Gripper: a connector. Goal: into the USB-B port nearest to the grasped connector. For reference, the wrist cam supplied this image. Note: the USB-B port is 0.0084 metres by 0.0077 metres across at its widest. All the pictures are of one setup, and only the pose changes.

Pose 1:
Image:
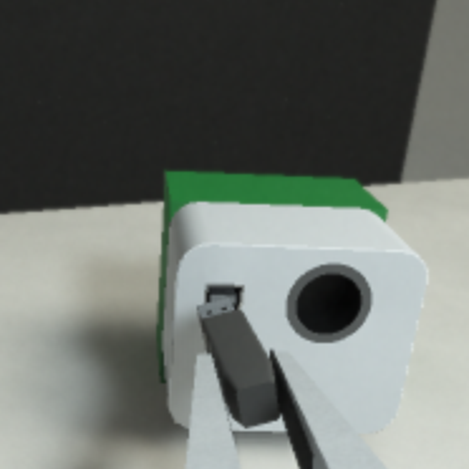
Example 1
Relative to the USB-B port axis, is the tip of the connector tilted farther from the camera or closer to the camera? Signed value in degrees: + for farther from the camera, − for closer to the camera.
-1
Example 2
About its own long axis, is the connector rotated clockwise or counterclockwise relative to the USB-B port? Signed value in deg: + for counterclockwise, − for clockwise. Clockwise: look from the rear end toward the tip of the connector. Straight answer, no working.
16
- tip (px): (215, 314)
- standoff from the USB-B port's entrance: 5.2 mm

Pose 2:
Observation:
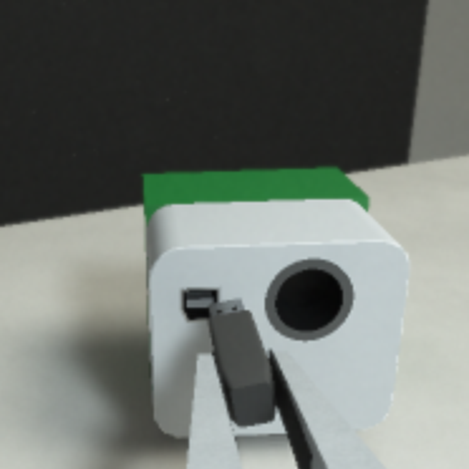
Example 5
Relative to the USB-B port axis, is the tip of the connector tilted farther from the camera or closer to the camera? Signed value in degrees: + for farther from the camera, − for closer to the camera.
0
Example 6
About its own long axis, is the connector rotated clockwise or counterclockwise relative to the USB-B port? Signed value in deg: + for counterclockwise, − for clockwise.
10
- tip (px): (226, 314)
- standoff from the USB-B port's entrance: 0.3 mm
